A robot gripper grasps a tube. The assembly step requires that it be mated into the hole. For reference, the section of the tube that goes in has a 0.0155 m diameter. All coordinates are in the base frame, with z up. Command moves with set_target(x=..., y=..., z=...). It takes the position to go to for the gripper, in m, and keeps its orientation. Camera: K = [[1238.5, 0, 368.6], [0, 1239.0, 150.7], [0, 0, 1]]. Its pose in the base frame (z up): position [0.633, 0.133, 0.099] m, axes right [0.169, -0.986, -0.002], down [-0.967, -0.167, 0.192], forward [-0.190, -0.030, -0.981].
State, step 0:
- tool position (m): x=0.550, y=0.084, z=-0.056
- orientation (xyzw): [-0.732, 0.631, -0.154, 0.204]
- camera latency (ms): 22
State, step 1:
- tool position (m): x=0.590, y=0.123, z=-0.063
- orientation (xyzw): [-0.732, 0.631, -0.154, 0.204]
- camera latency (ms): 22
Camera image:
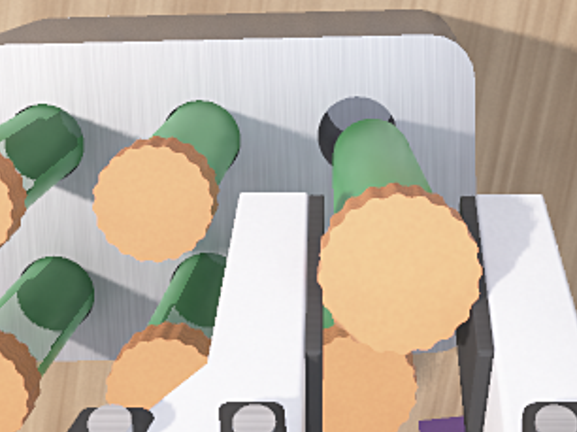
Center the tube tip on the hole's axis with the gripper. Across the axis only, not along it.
set_target(x=0.592, y=0.126, z=-0.063)
